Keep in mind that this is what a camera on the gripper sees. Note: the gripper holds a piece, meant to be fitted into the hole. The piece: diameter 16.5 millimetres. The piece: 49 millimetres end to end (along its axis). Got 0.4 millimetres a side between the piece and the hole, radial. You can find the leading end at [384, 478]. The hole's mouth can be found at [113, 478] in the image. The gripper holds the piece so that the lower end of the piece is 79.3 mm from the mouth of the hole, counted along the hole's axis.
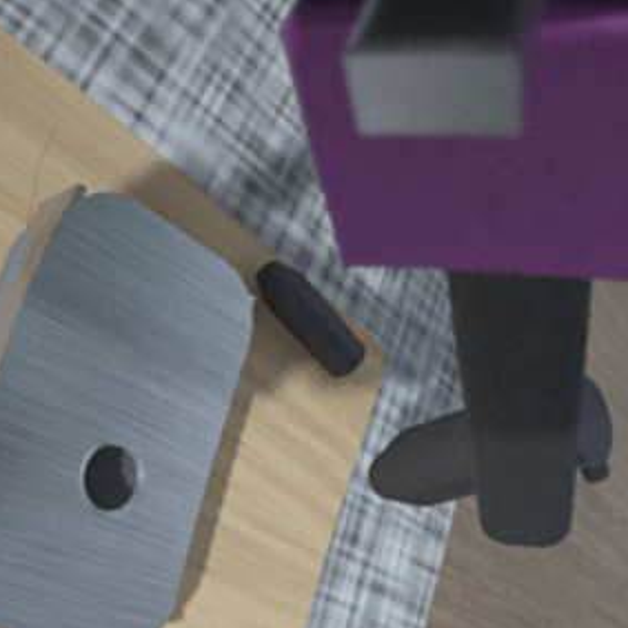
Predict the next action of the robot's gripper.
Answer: Swing the piece's rear end 14° toward the bottom of the picture and 5° further from the camera, pivoting on its leading end. Shift the piece 1.0 mm toward the bottom of the picture and 14.9 mm nearer to the camera. Then guide it straight in.

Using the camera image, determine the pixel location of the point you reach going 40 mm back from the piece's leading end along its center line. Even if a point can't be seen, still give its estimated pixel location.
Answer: [543, 430]

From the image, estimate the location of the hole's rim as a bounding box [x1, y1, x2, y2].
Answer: [85, 444, 140, 511]

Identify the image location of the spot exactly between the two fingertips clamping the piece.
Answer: [534, 448]

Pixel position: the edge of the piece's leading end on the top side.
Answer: [381, 456]

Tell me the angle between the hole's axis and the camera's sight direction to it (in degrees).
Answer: 32°

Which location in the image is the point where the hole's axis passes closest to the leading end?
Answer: [335, 481]

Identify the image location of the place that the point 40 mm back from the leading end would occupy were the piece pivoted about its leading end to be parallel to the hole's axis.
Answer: [555, 486]

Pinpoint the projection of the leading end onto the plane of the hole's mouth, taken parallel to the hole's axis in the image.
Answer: [159, 474]
